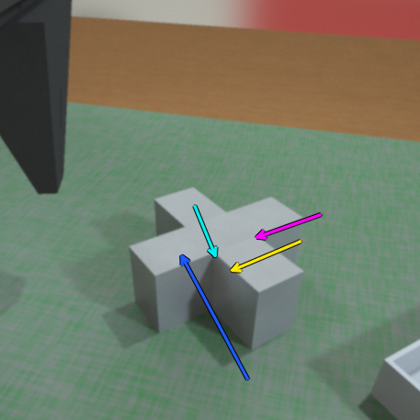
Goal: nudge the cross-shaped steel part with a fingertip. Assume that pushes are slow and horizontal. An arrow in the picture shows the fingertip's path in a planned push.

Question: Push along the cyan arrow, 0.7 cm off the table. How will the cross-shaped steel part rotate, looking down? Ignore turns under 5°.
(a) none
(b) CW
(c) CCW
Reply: c
